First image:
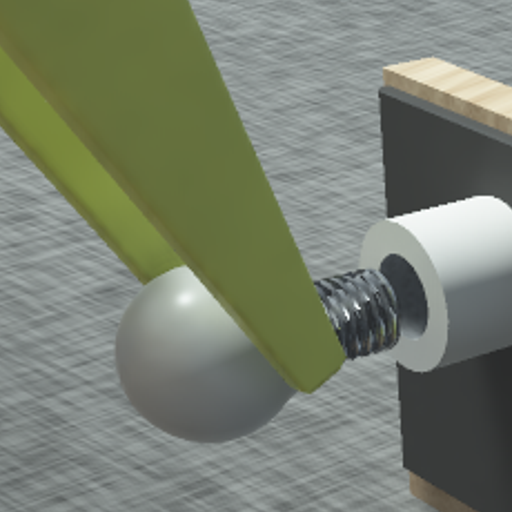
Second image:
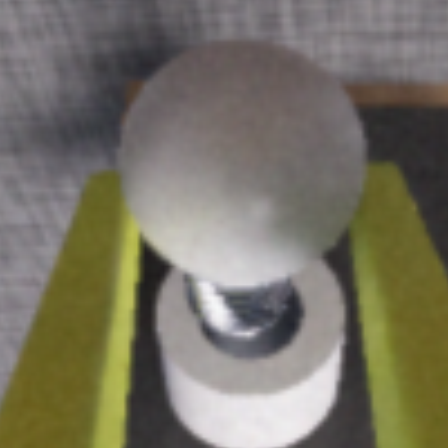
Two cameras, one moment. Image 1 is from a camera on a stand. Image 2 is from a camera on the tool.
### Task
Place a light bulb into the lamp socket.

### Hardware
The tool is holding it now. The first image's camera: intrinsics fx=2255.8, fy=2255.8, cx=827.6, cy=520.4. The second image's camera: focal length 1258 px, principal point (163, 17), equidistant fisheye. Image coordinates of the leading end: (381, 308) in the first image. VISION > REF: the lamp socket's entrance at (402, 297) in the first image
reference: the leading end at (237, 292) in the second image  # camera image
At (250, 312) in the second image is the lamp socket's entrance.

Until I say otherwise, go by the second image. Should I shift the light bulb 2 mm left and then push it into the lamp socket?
Not yet. That move goes the wrong way. Swing the light bulb's back end 2.2° left, pivoting on its leading end. Move the light bulb 2 mm right. Then slide it straight in.
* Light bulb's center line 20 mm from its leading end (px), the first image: (270, 337)
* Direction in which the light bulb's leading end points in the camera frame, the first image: [0.75, -0.29, 0.59]
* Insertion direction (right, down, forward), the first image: [0.73, -0.30, 0.62]
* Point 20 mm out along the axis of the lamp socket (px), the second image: (249, 236)
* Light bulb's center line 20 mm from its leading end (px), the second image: (240, 212)
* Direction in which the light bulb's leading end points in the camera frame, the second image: [0.03, 0.66, 0.75]
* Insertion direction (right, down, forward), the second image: [0.07, 0.66, 0.75]
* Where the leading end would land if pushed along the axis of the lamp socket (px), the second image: (237, 311)
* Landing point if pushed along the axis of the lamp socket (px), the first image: (408, 300)
